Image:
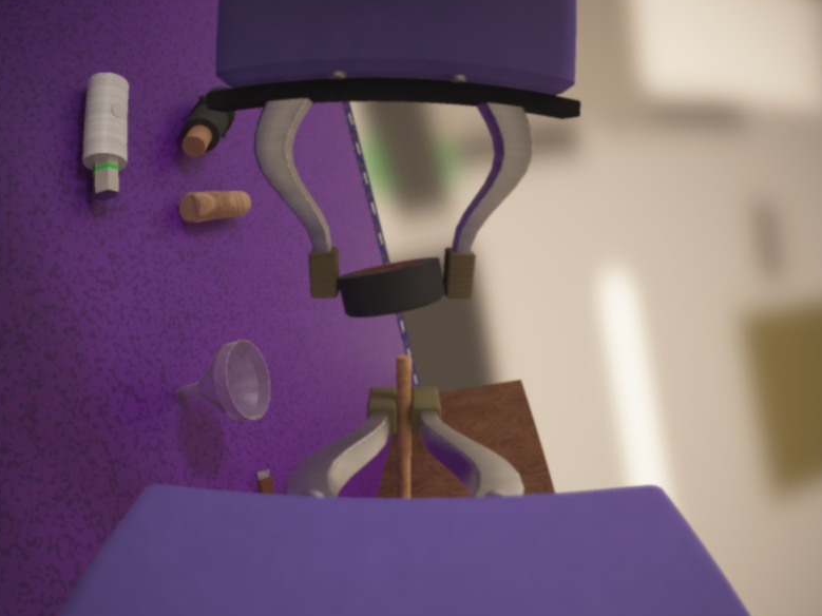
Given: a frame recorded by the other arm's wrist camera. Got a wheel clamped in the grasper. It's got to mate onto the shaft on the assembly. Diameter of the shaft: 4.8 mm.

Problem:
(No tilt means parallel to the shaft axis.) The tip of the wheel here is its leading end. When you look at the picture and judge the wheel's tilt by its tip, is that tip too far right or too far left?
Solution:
The tip is too far right.
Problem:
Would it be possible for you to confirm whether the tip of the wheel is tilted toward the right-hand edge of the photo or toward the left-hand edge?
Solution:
It is tilted toward the right-hand edge.
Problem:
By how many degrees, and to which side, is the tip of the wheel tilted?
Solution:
11° to the right
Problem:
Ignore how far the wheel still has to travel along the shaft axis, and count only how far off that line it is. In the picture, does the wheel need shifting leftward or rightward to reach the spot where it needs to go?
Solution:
It needs shifting rightward.
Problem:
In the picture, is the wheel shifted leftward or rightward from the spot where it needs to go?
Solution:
It's shifted leftward.
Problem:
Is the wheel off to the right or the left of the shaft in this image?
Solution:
The left
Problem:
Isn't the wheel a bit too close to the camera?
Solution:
No
